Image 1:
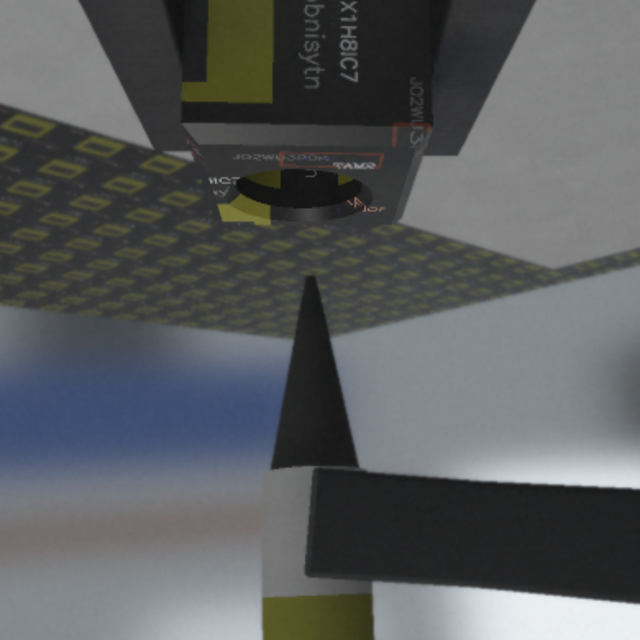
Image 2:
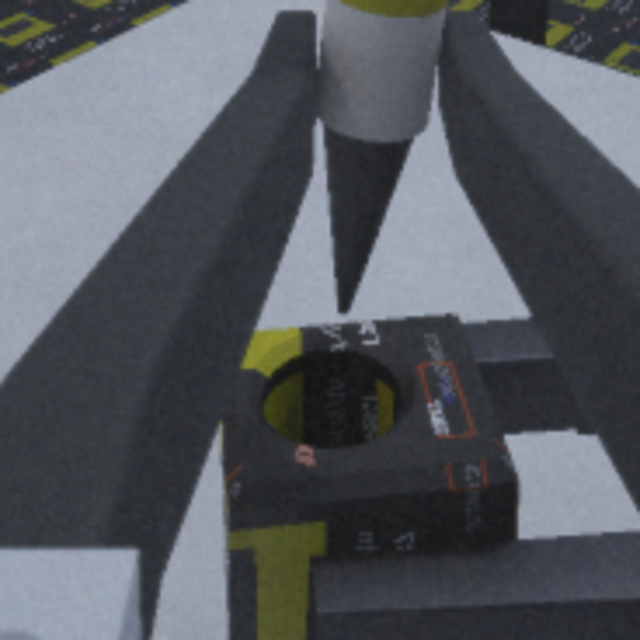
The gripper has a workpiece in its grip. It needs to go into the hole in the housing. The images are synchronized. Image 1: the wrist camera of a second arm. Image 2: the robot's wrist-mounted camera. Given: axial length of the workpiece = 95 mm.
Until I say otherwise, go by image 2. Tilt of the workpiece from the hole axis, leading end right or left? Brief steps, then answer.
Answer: Leading end at (343, 311)
30 mm back along its center line: (369, 121)
If it were straight, that would be at (343, 120)
The difference has a component of 25.8 px right
At about 7.36 px/mm, that's 25.8 / 7.36 = 3.5 mm
Its tail end leans asin(3.5 / 30) = 7° that way, so its leading end points left
Answer: left

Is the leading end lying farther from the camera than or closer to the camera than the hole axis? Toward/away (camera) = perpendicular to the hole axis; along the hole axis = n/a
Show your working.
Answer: Image 2: leading end at (343, 311), hole at (332, 385)
Image 1: leading end at (310, 276), hole at (299, 197)
Let g be the gap along the axis, d the offset away from image 2's camera, and s the offset to the right in image 2
s ≈ 1.6 mm
In image 2 it looks 9.5 mm out along the axis: 0.77 g + 0.64 d = 9.5
In image 1 it looks 1.9 mm across the axis (right is positive): -0.99 d + 0.12 s = 1.9
Solving: g = 13.8 mm, d = -1.7 mm
Answer: closer
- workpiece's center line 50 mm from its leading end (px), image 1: (317, 603)
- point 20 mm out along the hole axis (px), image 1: (298, 316)
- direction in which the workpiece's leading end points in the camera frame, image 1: [-0.04, -0.96, 0.28]
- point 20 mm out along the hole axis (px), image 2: (332, 265)
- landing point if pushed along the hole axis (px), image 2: (343, 393)
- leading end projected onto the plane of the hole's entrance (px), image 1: (310, 195)
